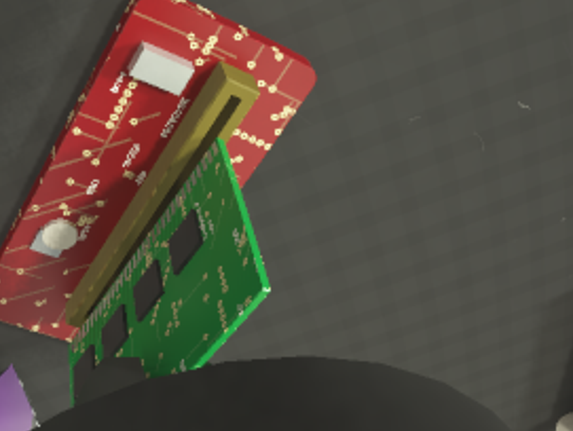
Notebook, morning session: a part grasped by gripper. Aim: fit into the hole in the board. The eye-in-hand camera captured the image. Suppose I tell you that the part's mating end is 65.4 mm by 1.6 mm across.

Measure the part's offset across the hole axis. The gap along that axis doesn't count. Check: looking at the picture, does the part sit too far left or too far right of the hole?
Too far left

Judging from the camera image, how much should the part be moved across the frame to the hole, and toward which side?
4.2 mm toward the right

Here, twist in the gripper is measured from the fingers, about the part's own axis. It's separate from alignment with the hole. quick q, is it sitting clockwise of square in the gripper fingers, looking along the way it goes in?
yes

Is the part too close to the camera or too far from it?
Too far

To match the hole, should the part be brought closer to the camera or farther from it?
Closer
